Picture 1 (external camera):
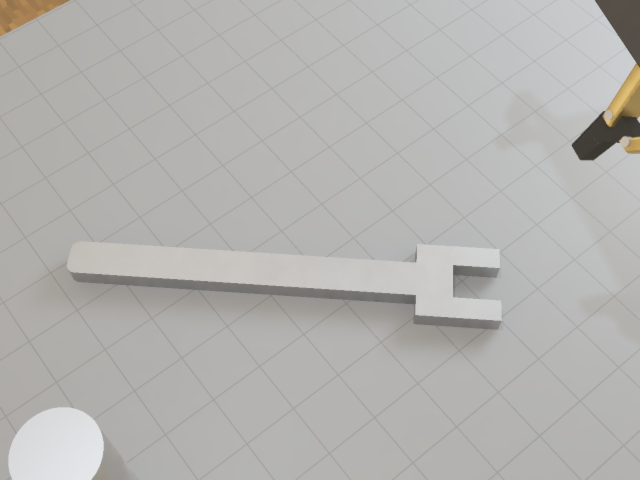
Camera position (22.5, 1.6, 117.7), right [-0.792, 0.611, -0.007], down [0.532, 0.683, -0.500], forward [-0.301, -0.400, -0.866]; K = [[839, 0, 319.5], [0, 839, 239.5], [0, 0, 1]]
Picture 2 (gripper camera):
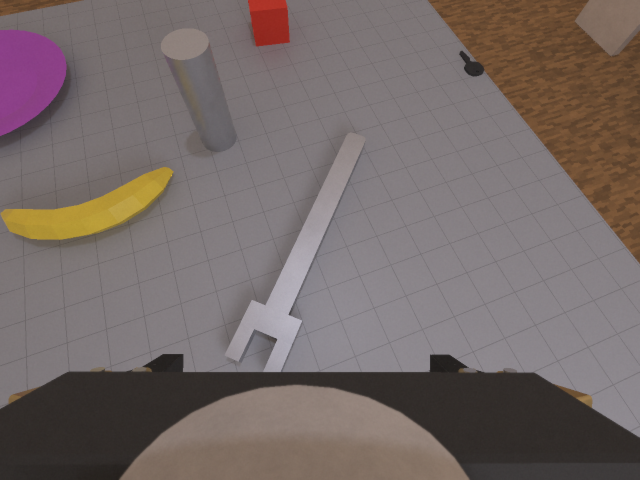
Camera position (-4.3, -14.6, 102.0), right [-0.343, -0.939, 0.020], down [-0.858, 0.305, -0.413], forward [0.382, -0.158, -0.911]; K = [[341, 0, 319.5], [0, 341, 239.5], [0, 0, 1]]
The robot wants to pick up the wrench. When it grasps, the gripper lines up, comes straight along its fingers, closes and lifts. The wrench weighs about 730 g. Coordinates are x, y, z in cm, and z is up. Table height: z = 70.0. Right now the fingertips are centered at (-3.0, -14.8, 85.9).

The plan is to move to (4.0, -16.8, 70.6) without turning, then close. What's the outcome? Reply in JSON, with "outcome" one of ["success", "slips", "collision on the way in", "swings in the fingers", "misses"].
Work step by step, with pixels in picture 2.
Open fingertips: (246, 294) and (362, 295)
Their height above the table: 0.6 cm
Way in: clear.
The fingers overlap it by 1.0 cm from their tips.
Width at the pads: 2.7 cm
Once gripped, the pads press on it about 15° from head-on.
Weight: about 730 g
Center of mass: (307, 246)
That's more twist than the pads can resist.
Answer: {"outcome": "swings in the fingers"}

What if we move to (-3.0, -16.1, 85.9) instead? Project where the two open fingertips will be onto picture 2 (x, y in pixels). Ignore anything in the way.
(212, 353) and (455, 353)

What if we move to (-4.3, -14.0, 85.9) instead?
(168, 400) and (425, 400)

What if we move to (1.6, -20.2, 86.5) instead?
(269, 231) and (485, 233)

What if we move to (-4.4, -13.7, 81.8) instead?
(193, 403) and (397, 403)
